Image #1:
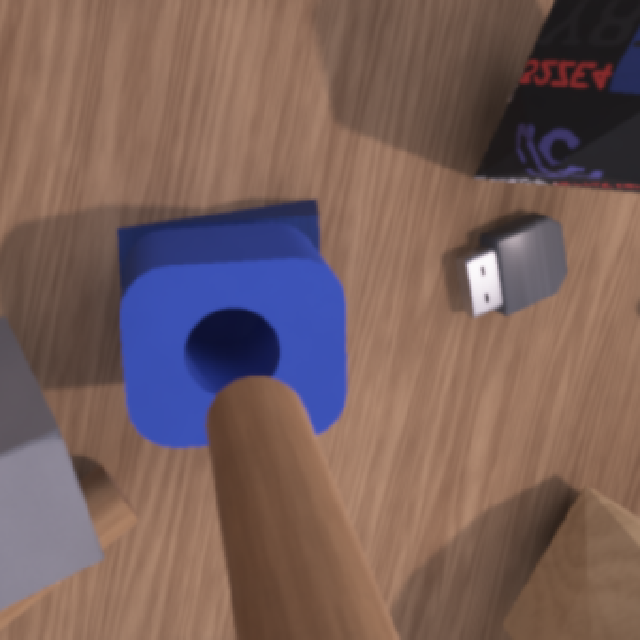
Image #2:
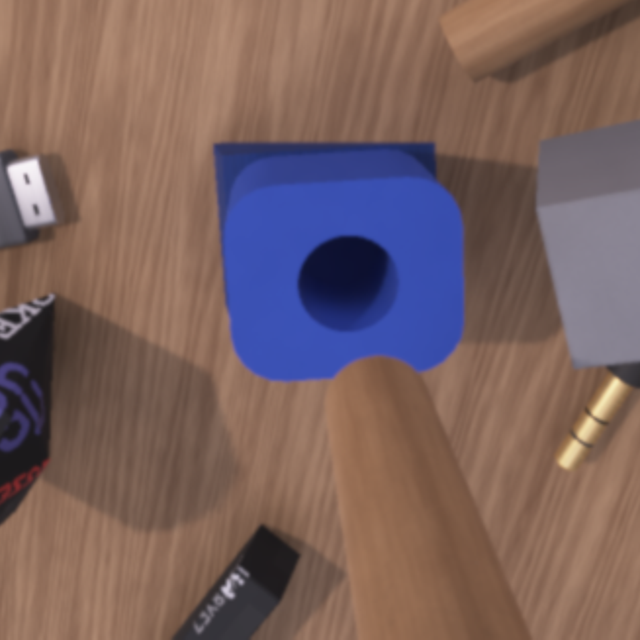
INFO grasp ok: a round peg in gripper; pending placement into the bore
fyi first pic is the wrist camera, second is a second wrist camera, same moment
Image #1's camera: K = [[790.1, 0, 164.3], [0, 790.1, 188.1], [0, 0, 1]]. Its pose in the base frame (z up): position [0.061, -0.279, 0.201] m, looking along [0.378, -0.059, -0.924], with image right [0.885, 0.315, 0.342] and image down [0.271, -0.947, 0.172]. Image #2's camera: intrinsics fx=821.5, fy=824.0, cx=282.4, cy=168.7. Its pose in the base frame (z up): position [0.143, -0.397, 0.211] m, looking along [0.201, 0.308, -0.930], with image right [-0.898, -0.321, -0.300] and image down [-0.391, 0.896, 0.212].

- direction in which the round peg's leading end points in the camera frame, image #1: [-0.02, -0.20, 0.98]
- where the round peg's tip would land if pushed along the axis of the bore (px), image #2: [350, 309]

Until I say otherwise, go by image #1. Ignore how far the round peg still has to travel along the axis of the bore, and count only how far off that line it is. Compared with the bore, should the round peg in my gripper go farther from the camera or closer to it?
It should go farther from the camera.

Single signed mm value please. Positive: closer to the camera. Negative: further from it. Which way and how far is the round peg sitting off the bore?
6
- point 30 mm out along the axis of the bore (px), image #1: [248, 414]
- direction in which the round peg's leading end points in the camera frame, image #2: [-0.02, -0.20, 0.98]
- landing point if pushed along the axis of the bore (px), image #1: [230, 329]
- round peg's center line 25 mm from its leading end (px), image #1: [278, 506]
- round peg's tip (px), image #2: [377, 405]
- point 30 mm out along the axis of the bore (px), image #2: [364, 338]
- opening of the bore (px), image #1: [232, 353]

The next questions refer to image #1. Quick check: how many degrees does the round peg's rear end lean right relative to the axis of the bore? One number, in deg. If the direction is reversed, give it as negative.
0
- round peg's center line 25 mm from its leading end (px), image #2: [400, 489]
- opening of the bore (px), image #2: [348, 284]
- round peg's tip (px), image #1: [256, 423]
